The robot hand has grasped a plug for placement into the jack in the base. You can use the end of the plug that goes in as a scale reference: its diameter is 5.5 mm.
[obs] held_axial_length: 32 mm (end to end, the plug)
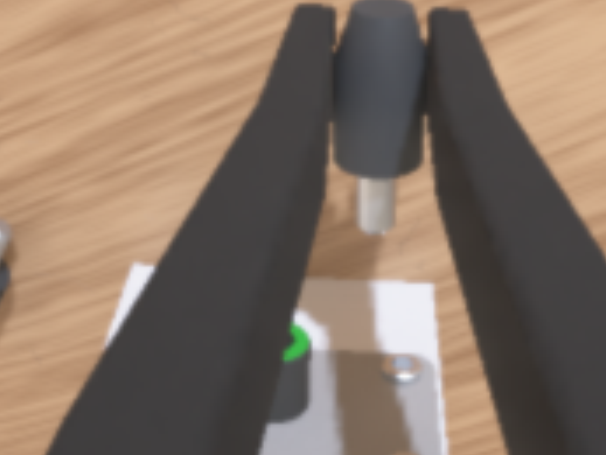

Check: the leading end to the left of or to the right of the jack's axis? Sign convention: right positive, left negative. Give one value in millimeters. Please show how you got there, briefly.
Leading end at (375, 226), jack at (275, 339)
Gap along the axis ≈ 18.9 mm
Pushed straight in, it lands at (367, 333)
Its miss has a component of 92.2 px right
Scale that way ≈ 6.88 px/mm
Offset = 92.2 / 6.88 = 13.4 mm
So: 13.4
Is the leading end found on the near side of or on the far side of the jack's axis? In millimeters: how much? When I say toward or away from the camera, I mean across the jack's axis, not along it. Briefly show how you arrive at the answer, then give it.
Leading end at (375, 226), jack at (275, 339)
Gap along the axis ≈ 18.9 mm
Pushed straight in, it lands at (367, 333)
Its miss has a component of 10.7 px to the far side
Scale that way ≈ 4.22 px/mm
Offset = 10.7 / 4.22 = 2.5 mm
So: far side, 2.5 mm
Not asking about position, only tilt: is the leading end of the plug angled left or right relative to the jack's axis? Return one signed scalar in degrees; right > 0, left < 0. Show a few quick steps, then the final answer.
Leading end at (375, 226)
30 mm back along its center line: (382, 23)
If it were straight, that would be at (390, 23)
The difference has a component of 8.2 px left
At about 7.99 px/mm, that's 8.2 / 7.99 = 1.0 mm
Its tail end leans asin(1.0 / 30) = 2° that way, so its leading end points right
So: 2
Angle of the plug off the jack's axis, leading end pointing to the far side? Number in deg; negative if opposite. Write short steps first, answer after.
If it were straight, the plug would be seen about 58° from end-on
It's seen about 57° from end-on
Its tail end leans 58 - 57 = 1° to the near side, so its leading end points to the far side
So: 1
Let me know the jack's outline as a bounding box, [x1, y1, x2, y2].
[255, 327, 295, 352]
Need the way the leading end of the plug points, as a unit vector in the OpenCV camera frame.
[-0.04, 0.94, 0.35]
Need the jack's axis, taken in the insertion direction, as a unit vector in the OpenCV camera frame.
[-0.07, 0.94, 0.34]
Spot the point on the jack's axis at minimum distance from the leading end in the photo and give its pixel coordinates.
(276, 231)
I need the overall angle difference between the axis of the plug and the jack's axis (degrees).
2 degrees
